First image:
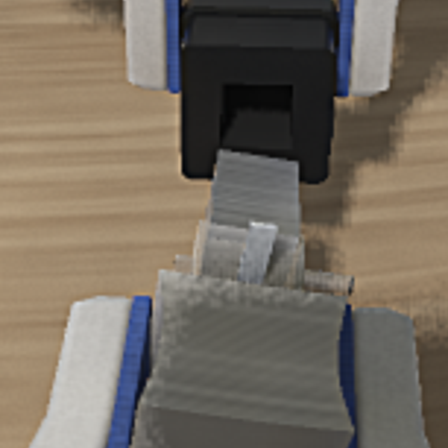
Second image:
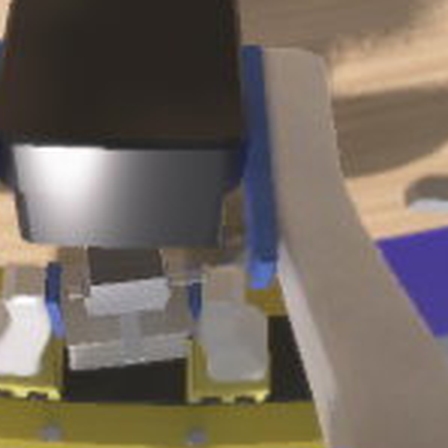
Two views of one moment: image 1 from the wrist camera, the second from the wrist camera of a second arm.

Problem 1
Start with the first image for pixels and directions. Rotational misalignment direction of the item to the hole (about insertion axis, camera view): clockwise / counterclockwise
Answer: clockwise
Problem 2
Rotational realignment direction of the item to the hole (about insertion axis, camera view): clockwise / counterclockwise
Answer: counterclockwise
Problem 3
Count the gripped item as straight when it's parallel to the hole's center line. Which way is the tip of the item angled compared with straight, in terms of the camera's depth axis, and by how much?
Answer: Toward the camera, 10°
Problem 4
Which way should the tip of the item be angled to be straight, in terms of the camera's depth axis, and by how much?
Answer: Away from the camera, 10°
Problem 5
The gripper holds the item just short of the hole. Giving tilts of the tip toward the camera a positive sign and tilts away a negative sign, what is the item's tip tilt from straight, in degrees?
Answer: +10°
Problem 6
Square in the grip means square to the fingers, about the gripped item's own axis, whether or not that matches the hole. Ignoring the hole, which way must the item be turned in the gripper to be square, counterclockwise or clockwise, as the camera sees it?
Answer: It must be turned counterclockwise in the gripper.
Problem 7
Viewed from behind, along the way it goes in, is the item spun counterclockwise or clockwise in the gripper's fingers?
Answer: clockwise
